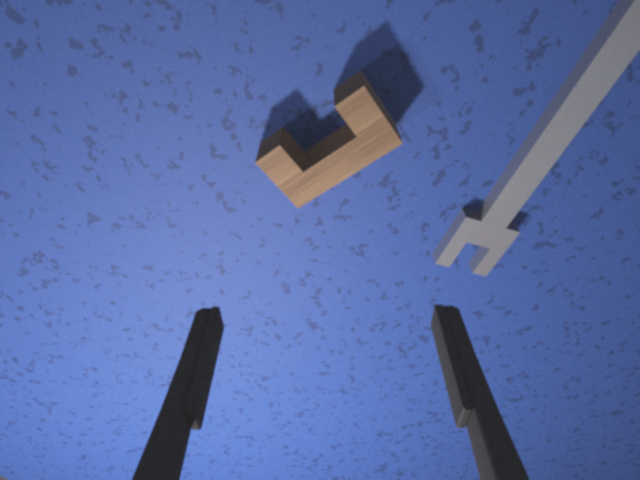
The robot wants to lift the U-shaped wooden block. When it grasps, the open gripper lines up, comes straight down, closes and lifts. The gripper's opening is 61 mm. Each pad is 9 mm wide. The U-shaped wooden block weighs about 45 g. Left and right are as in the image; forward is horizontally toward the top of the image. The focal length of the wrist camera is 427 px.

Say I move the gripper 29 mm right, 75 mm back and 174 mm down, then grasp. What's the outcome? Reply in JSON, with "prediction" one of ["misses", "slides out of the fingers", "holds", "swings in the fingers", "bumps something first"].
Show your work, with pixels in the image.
Open fingertips: (321, 200) and (406, 199)
Their height above the table: 15 mm
Way in: clear.
Between the pads: nothing. They close 9 mm to the side of it.
Answer: {"prediction": "misses"}
